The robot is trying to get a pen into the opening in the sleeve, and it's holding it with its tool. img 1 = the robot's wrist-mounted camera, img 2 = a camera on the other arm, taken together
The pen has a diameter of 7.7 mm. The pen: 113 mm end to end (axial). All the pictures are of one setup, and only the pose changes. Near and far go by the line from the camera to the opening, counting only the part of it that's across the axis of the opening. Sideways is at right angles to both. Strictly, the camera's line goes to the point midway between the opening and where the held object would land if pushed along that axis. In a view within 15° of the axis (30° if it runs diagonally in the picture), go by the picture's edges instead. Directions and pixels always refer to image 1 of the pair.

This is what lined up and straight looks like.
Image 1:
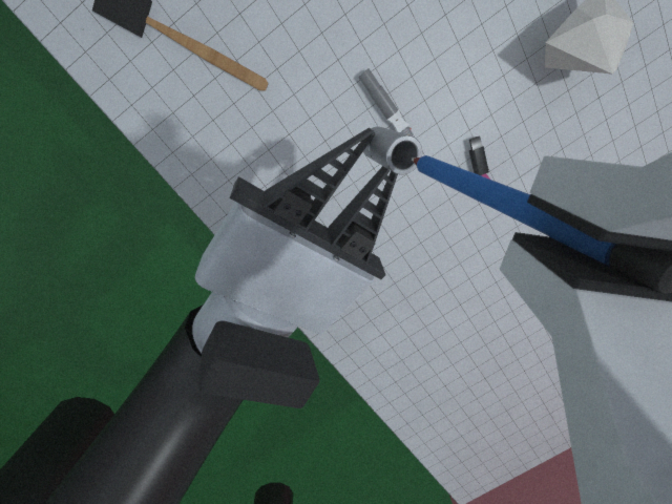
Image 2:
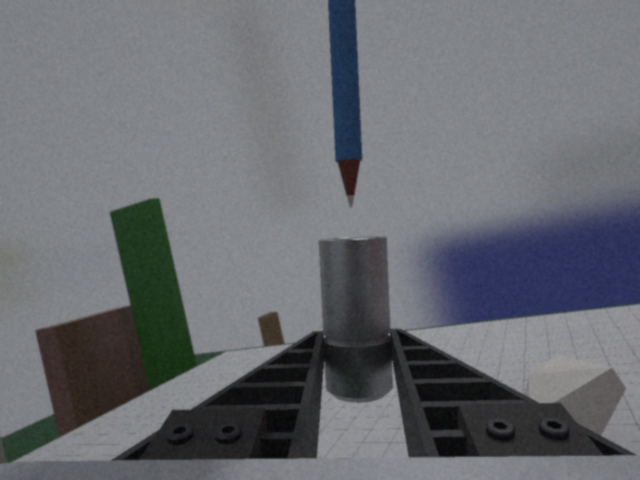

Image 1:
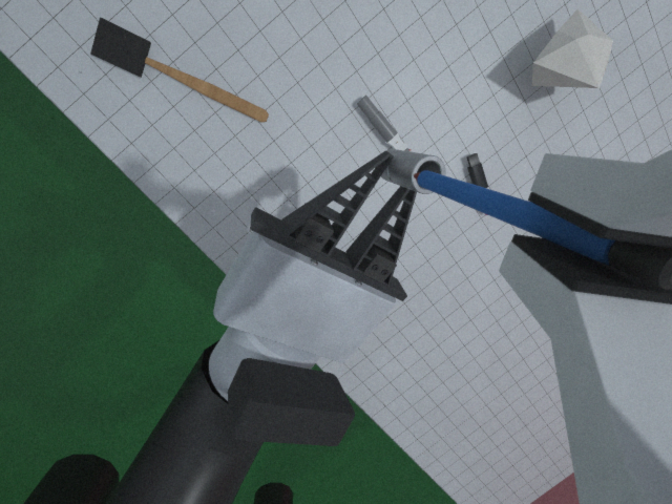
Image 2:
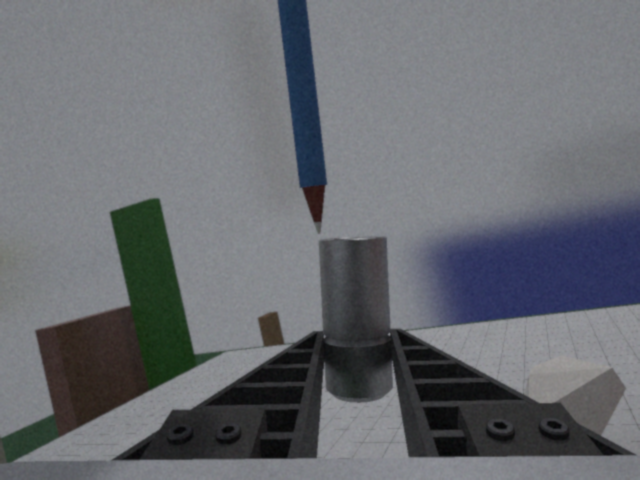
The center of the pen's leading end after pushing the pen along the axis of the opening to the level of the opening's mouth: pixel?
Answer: x=411, y=174

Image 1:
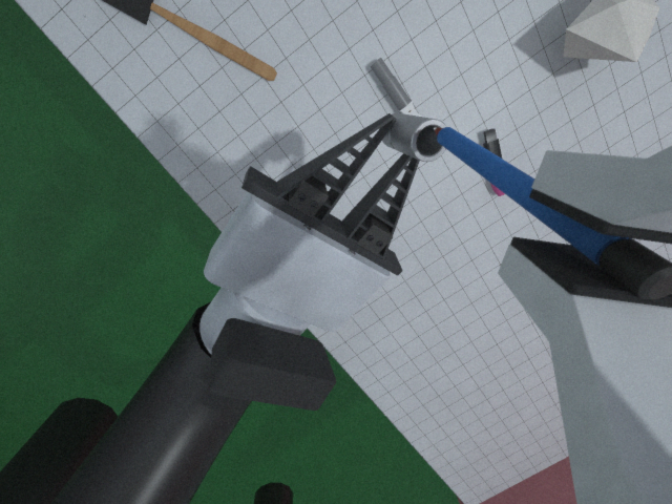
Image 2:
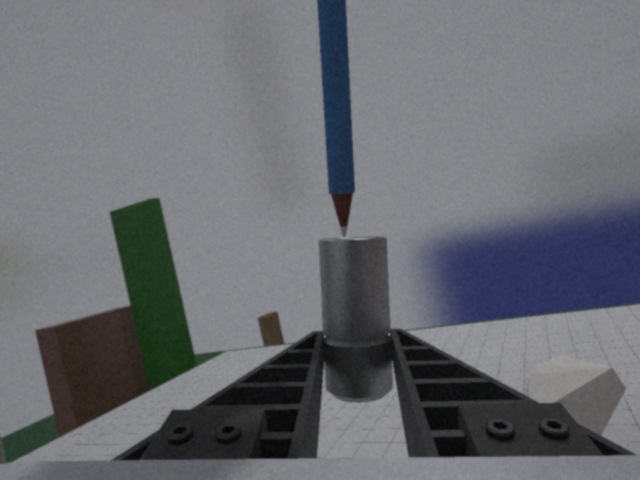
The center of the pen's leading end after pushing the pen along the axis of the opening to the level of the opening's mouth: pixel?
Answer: x=434, y=128

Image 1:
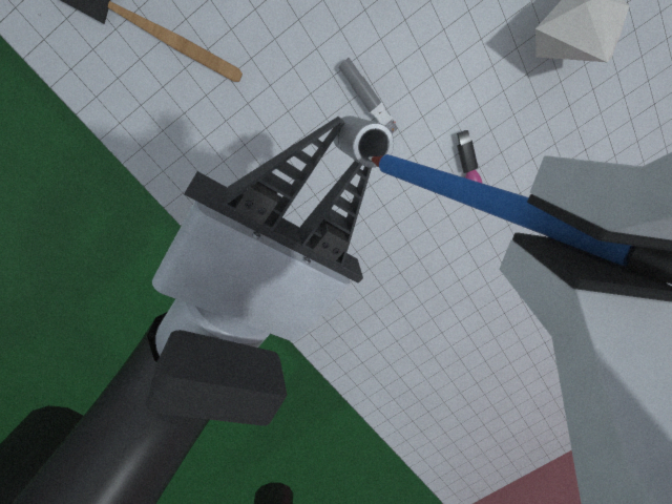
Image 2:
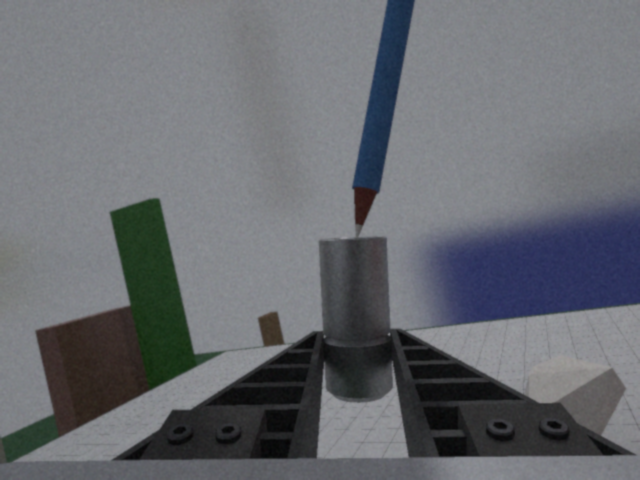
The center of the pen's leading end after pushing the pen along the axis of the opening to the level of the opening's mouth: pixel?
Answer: x=369, y=157

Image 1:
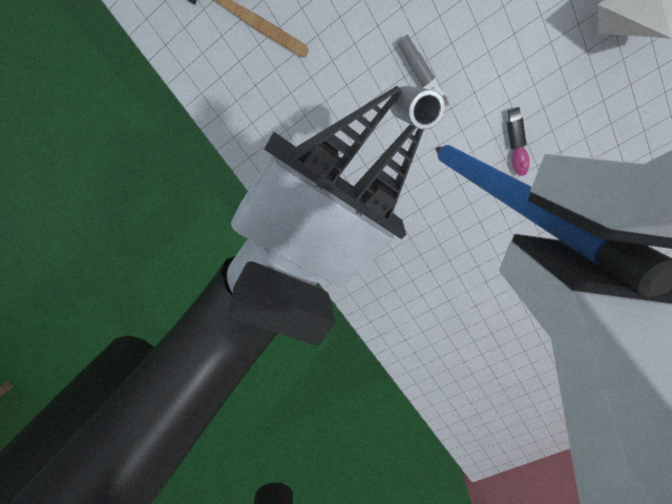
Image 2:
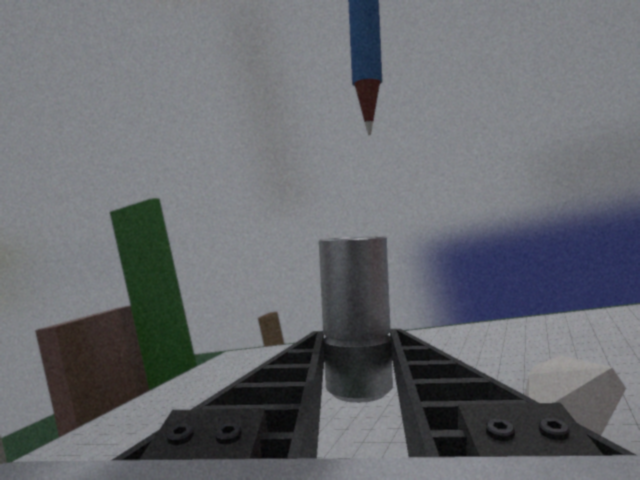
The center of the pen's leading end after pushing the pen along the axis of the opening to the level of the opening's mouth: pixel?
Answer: x=418, y=137
